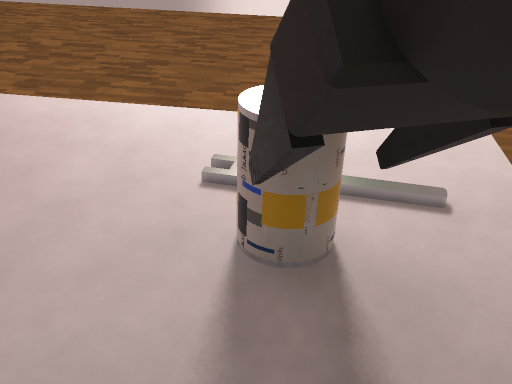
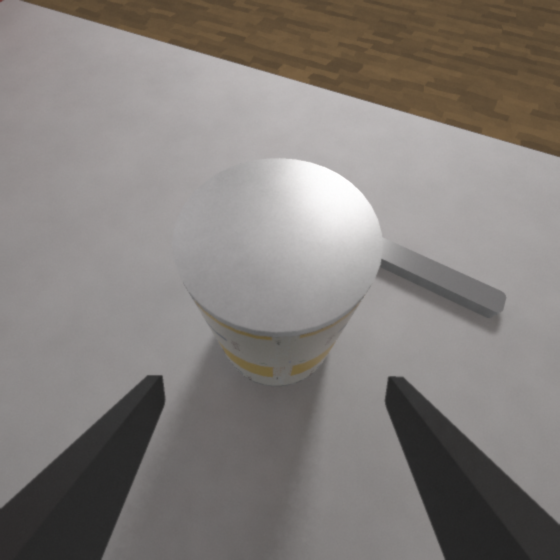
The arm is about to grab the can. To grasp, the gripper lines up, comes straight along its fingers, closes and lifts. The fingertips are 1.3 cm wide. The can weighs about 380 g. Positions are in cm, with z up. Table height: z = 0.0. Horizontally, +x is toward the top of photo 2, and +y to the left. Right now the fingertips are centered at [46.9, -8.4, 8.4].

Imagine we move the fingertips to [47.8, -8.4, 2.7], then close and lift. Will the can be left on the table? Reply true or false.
true

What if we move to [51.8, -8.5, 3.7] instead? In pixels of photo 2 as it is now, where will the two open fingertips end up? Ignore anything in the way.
[207, 309] and [346, 310]

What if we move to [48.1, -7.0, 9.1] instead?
[123, 350] and [346, 351]

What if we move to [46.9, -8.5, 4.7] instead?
[192, 399] and [362, 400]

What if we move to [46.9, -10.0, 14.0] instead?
[153, 346] and [554, 349]

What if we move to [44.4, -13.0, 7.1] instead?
[293, 465] and [511, 466]

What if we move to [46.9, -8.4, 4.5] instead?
[191, 400] and [359, 400]

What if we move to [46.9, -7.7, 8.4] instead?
[144, 387] and [366, 388]
